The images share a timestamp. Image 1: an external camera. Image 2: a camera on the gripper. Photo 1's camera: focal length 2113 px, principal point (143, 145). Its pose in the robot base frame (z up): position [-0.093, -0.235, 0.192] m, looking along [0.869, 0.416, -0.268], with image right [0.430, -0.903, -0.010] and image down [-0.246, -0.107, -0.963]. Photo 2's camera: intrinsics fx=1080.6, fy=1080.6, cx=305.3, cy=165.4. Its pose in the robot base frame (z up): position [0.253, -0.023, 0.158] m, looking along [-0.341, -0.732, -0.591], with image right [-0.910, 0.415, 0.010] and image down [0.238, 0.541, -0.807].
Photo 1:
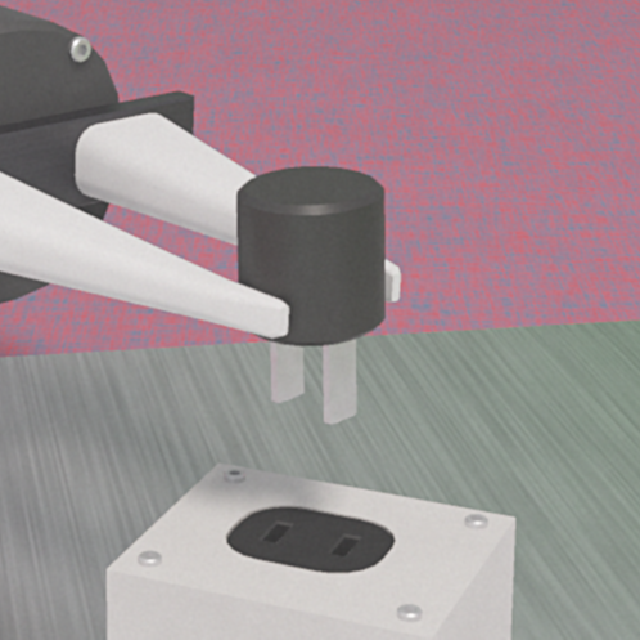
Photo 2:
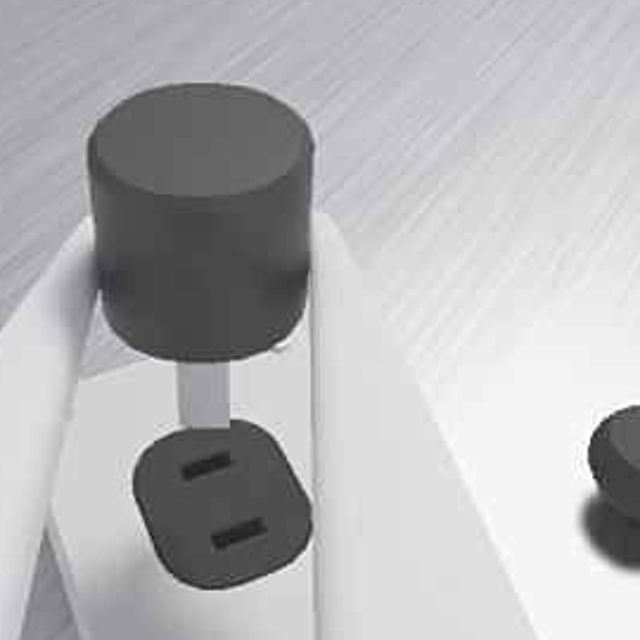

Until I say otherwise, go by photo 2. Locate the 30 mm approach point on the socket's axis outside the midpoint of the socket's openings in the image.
(212, 350)

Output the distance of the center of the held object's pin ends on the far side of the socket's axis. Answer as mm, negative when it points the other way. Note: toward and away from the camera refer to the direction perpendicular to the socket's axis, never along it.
-0.3

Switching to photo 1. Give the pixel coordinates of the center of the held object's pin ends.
(313, 409)

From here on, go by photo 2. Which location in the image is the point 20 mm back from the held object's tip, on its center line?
(205, 272)

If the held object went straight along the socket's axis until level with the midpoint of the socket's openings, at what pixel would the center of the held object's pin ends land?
(215, 499)

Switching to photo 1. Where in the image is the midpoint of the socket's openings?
(310, 538)

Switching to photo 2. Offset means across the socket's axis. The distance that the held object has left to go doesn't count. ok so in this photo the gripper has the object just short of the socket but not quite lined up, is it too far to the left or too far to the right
too far to the left

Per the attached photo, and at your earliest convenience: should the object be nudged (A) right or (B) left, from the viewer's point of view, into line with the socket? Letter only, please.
A

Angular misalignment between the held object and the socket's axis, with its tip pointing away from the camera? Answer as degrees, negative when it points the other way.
+1

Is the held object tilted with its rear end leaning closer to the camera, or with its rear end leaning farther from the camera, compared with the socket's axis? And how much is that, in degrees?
1 degree closer

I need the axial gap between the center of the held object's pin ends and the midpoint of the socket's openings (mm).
23.7

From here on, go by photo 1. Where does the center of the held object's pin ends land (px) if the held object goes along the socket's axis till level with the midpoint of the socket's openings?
(312, 536)

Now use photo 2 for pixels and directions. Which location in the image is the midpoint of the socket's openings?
(221, 497)

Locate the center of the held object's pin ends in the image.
(208, 386)

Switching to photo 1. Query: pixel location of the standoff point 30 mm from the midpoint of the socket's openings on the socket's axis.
(312, 376)

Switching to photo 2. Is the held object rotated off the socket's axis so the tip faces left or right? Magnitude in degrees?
1 degree left

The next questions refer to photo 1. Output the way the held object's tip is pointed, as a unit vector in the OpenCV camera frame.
[0.04, 0.96, 0.27]

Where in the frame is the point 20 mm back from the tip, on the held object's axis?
(312, 298)

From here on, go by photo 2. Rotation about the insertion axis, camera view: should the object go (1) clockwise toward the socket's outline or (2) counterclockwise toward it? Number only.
2

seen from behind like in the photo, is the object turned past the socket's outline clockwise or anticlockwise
clockwise

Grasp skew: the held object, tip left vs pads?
Yes

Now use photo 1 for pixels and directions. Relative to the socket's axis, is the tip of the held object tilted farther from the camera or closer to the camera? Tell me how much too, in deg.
1 degree farther

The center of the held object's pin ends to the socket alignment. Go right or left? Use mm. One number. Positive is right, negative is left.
-0.3
